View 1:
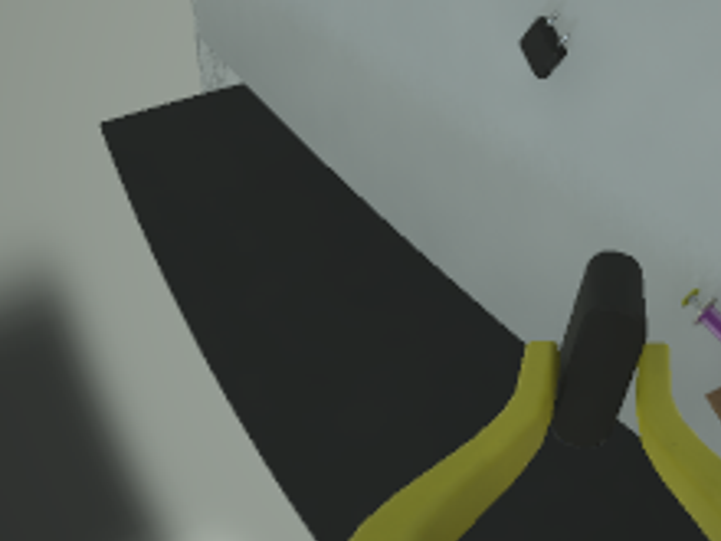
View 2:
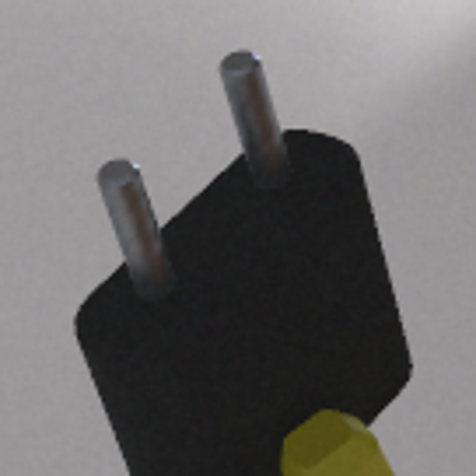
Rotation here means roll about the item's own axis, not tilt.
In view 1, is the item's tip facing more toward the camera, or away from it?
Away
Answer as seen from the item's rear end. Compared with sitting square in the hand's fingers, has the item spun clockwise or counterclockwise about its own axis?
Clockwise
